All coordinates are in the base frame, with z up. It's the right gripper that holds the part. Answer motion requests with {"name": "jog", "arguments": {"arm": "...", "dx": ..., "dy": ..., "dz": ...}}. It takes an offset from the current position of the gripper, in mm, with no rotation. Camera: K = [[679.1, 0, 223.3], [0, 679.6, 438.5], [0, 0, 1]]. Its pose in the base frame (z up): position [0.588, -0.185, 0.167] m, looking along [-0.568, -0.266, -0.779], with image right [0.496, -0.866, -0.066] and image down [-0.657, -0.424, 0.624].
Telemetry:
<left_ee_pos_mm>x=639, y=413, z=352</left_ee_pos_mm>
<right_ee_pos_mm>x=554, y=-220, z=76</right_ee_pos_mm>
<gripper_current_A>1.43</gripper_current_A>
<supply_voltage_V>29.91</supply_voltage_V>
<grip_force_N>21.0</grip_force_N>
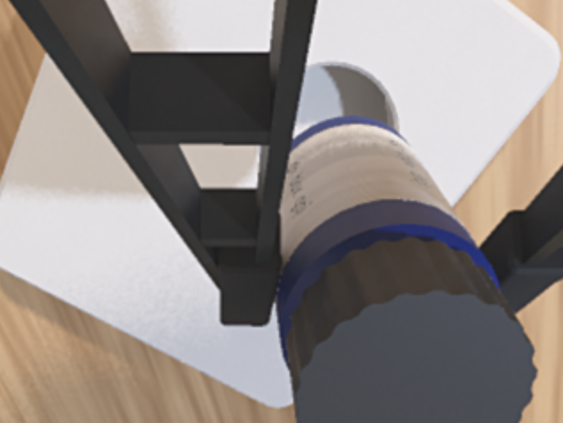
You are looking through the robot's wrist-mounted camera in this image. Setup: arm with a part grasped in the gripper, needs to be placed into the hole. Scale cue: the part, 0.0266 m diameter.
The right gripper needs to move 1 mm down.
{"name": "jog", "arguments": {"arm": "right", "dx": 0, "dy": 0, "dz": -1}}
